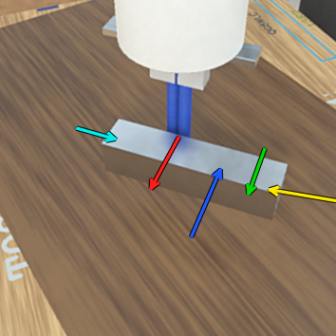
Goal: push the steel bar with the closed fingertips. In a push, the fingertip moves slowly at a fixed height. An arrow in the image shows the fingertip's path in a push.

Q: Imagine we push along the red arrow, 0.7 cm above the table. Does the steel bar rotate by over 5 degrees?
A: Yes.
